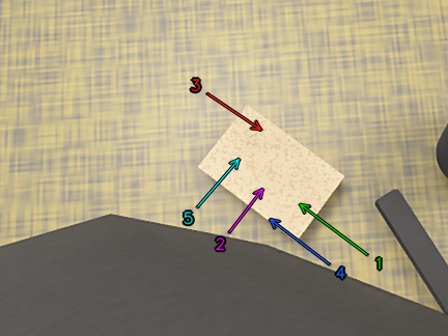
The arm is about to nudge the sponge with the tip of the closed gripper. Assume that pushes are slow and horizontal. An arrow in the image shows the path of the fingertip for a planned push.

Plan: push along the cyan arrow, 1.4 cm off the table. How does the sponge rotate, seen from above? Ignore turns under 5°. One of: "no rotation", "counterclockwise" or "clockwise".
clockwise
